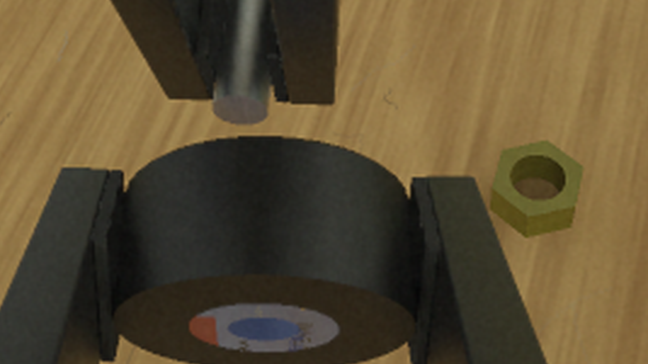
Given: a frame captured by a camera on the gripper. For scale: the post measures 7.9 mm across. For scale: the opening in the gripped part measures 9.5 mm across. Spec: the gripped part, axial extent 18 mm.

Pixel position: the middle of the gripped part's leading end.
[266, 200]
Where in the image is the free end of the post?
[239, 110]
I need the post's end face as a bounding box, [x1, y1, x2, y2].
[211, 95, 268, 125]
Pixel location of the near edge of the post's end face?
[241, 95]
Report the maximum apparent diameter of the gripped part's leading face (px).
282 px
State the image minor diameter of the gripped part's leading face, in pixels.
120 px
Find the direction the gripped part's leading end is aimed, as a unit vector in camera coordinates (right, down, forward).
[0.03, -0.86, 0.50]
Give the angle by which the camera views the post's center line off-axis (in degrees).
59.2°
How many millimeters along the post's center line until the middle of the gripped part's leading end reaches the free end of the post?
10.5 mm
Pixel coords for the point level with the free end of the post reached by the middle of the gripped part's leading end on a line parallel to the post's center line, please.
[273, 135]
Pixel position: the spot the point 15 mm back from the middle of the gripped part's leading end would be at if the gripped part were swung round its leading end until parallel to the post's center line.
[255, 302]
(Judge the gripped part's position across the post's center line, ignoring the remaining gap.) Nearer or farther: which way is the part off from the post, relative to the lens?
Farther
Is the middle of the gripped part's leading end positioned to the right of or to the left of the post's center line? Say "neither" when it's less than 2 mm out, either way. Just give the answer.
right
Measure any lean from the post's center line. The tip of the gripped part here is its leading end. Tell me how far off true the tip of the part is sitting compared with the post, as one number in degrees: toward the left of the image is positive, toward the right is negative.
4.3°
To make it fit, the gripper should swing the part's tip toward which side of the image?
Right
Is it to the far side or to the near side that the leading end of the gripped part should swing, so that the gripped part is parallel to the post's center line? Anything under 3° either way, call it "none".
none
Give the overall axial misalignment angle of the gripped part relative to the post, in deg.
4.4°
